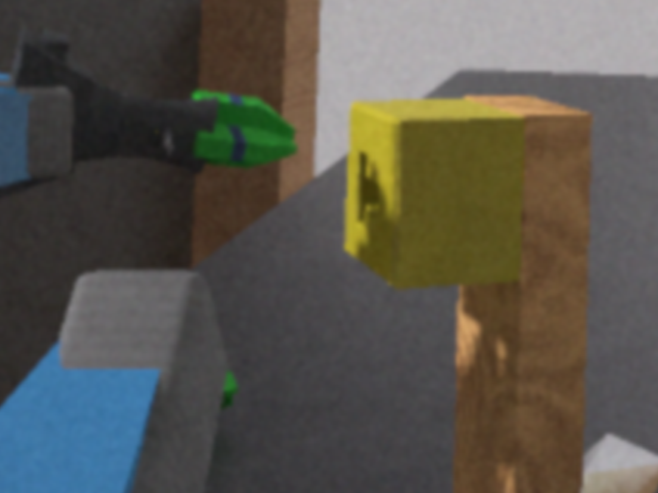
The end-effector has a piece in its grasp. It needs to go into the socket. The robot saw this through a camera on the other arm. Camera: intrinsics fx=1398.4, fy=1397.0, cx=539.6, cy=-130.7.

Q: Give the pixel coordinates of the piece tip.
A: (293, 145)
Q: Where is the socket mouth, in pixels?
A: (366, 192)
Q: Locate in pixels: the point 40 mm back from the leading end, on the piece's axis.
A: (85, 122)
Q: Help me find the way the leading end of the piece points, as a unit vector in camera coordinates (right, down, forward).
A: [0.89, 0.19, 0.42]
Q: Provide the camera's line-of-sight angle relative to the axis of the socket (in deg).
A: 73°
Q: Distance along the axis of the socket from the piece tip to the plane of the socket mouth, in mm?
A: 16.8 mm
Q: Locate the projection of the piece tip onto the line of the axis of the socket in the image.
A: (285, 196)
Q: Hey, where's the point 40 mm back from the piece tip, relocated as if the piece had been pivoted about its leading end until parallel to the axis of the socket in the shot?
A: (81, 152)
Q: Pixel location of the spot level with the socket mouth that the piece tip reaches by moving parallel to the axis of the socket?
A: (375, 142)
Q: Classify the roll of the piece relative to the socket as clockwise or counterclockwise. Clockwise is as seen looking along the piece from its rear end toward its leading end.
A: Clockwise
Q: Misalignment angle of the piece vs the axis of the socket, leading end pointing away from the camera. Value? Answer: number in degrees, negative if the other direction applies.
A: 3
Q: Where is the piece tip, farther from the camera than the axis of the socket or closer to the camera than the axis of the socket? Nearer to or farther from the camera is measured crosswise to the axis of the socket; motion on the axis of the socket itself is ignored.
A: Closer
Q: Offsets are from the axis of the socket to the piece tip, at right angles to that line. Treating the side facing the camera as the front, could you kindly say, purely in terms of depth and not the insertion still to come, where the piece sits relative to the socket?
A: In front of it
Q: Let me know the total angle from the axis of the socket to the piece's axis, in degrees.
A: 8°
